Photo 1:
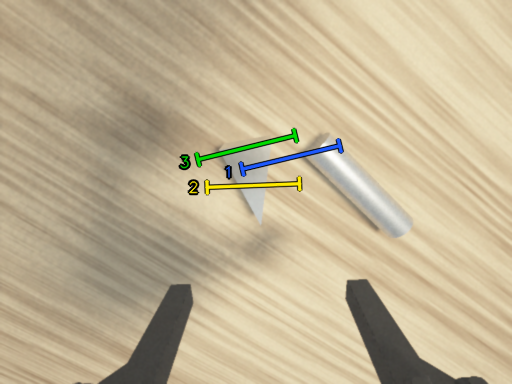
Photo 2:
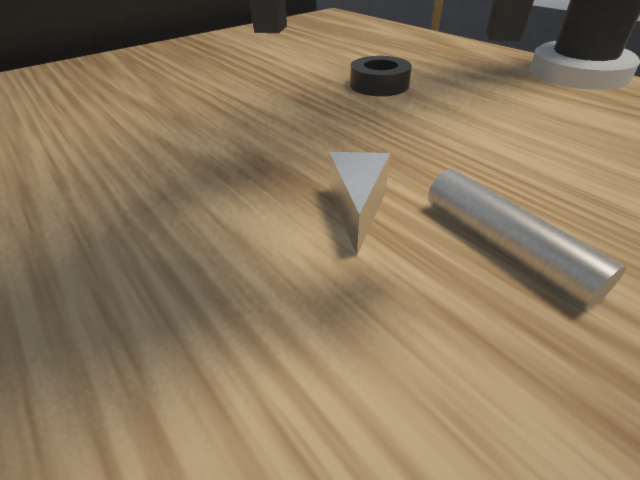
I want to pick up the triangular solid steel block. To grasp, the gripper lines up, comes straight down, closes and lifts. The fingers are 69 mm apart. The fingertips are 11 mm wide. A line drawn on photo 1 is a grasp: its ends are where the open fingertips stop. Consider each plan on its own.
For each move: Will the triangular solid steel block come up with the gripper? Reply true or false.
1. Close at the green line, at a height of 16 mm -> true
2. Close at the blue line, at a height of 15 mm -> false
